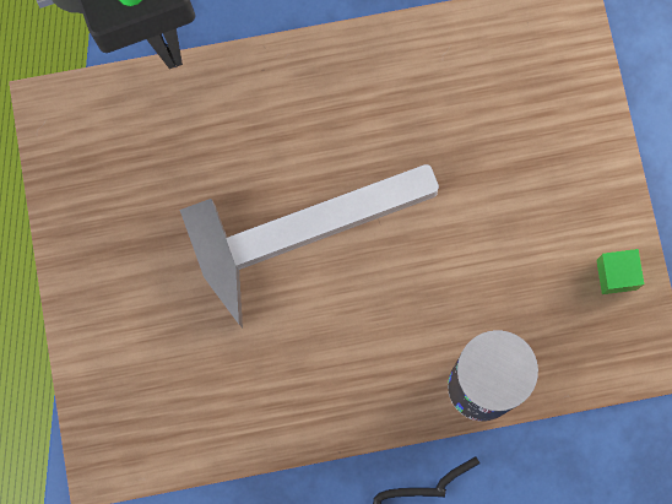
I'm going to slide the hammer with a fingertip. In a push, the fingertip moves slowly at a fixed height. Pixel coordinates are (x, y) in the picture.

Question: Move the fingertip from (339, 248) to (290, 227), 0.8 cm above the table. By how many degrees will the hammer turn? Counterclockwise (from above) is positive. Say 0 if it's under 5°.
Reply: 21
